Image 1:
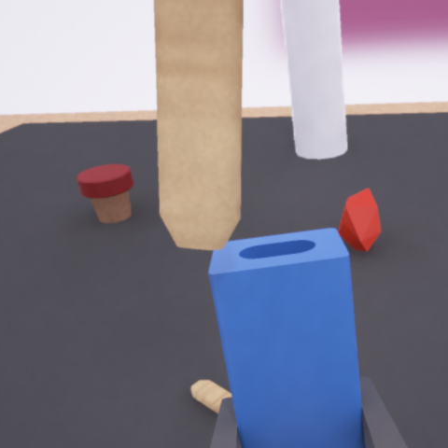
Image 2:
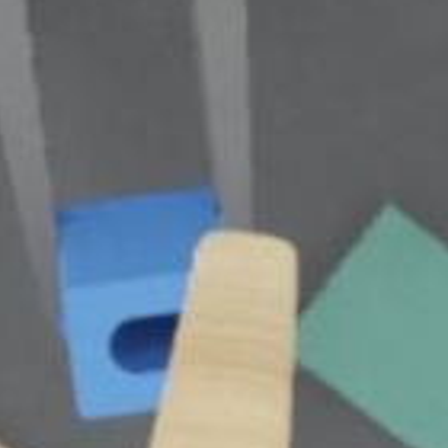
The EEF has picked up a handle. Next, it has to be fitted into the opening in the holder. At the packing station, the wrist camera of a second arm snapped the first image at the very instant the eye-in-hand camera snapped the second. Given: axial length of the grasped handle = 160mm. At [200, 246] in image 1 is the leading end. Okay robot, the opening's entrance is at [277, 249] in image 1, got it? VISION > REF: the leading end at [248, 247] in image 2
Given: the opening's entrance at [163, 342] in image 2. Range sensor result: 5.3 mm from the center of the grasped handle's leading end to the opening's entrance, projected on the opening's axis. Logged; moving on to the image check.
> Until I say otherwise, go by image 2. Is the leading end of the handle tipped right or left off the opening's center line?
right
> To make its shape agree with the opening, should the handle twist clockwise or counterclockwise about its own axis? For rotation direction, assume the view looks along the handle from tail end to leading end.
counterclockwise
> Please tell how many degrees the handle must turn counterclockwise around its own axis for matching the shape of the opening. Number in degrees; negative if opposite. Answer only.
13
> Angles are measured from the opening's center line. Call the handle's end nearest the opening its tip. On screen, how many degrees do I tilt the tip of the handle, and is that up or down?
4°, down
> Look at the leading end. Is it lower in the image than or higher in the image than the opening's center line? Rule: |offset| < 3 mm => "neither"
higher
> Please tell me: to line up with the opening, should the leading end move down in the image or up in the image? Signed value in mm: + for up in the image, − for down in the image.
-12
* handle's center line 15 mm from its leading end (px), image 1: [199, 128]
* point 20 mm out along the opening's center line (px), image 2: [177, 395]
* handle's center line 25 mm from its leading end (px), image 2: [237, 324]
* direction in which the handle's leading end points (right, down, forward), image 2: [0.07, -0.32, 0.95]
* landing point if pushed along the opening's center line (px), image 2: [242, 236]
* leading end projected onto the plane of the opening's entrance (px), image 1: [207, 283]
